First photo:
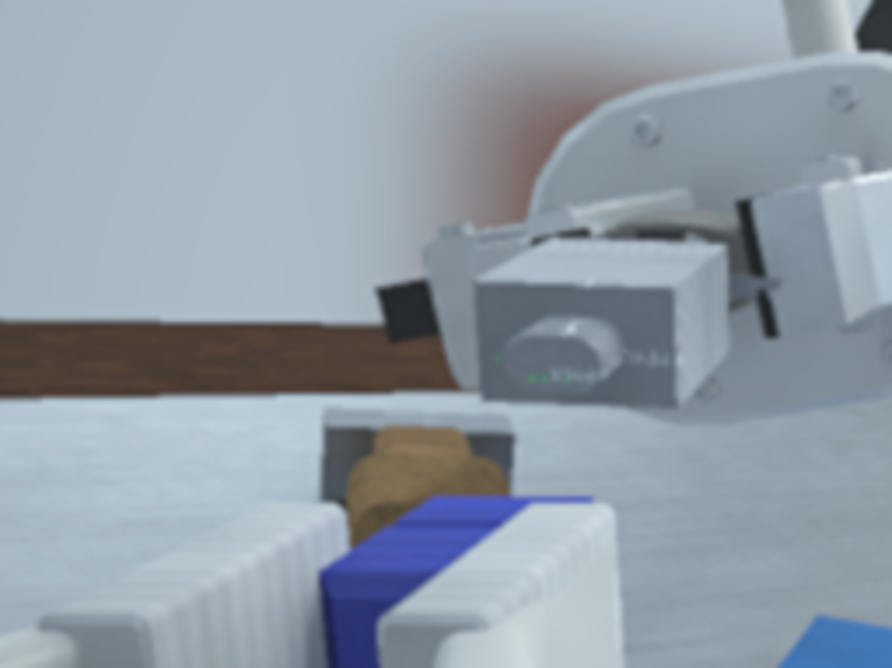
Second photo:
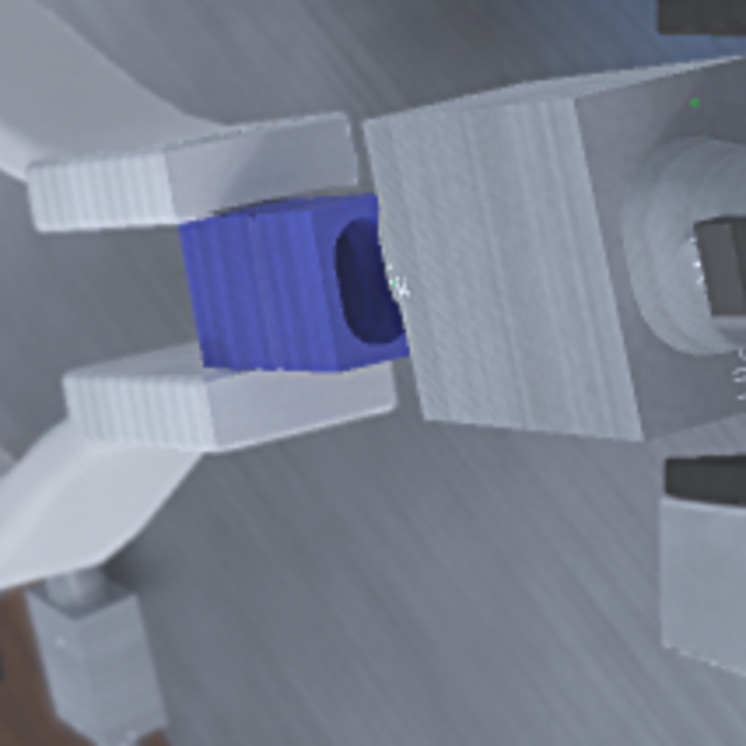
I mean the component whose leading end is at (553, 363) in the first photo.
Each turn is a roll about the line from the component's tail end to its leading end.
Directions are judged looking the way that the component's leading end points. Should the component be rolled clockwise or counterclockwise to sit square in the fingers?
Clockwise
